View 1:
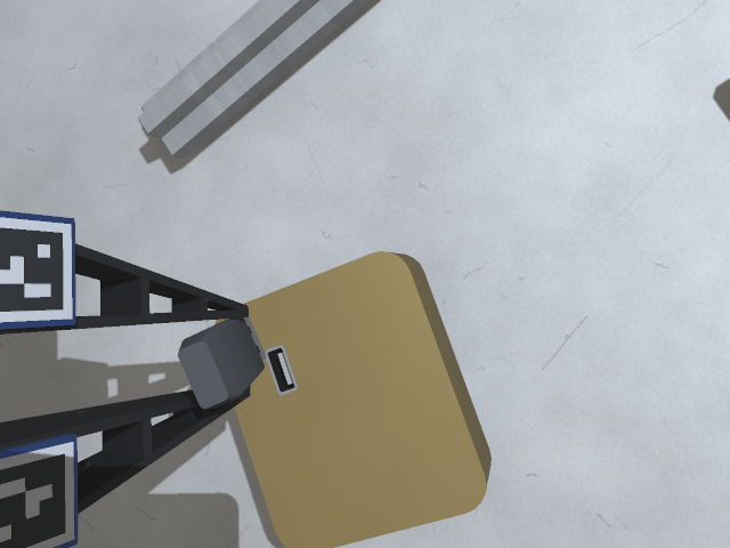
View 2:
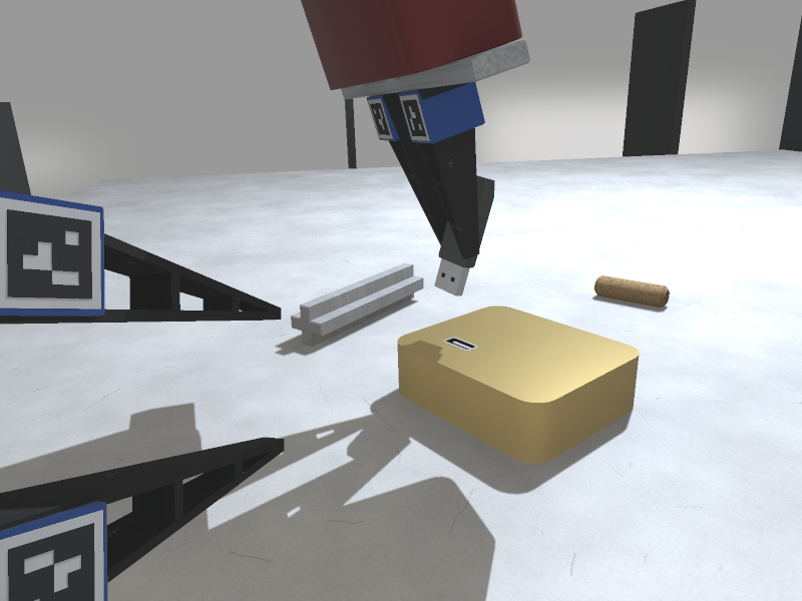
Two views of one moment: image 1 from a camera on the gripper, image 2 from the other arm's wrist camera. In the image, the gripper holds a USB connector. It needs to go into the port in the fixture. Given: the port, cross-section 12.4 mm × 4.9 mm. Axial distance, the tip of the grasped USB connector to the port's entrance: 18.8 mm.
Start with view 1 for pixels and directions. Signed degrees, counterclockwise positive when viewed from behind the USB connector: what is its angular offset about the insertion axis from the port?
+3

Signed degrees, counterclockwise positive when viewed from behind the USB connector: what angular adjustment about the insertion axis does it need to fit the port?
-3

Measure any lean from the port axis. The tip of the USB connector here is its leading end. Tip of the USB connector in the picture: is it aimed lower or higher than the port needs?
higher

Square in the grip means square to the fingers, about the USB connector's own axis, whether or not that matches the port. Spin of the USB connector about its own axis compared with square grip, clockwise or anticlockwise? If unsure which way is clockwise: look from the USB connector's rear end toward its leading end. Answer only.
Anticlockwise

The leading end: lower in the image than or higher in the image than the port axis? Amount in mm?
11 mm higher

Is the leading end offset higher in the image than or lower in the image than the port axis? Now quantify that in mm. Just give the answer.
11 mm higher

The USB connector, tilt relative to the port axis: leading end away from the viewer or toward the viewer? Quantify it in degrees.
15° away

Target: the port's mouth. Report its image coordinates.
(281, 370)

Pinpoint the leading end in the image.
(250, 339)

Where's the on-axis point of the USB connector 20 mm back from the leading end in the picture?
(233, 352)

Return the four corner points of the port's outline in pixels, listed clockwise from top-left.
(267, 352), (281, 347), (295, 387), (280, 392)

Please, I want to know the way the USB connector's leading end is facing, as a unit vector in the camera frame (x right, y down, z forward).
[-0.01, -0.03, 1.00]

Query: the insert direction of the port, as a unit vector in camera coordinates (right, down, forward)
[0.27, 0.00, 0.96]

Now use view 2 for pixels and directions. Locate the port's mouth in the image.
(460, 343)

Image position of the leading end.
(448, 290)

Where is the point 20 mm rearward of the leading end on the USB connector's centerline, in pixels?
(461, 242)

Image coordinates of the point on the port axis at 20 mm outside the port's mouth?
(460, 295)

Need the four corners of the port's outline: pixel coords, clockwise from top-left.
(445, 341), (454, 337), (476, 346), (467, 350)

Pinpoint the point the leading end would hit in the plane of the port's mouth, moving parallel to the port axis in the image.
(448, 334)

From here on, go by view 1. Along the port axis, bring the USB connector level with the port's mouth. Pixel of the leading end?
(279, 332)

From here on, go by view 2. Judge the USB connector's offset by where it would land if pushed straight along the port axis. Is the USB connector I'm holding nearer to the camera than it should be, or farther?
It's farther than it should be.

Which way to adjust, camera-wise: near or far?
Near.

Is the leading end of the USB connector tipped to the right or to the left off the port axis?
Left

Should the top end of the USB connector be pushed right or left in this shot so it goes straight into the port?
Left.
